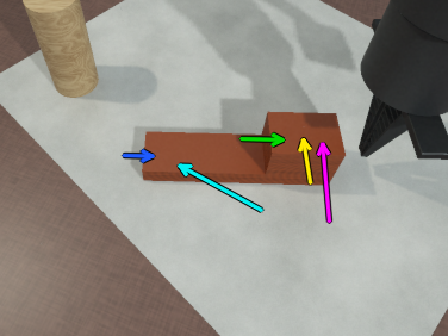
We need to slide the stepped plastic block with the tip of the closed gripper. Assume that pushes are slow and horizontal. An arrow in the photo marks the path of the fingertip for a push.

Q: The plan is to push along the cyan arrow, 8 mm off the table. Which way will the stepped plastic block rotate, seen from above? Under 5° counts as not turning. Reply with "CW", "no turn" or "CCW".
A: CW
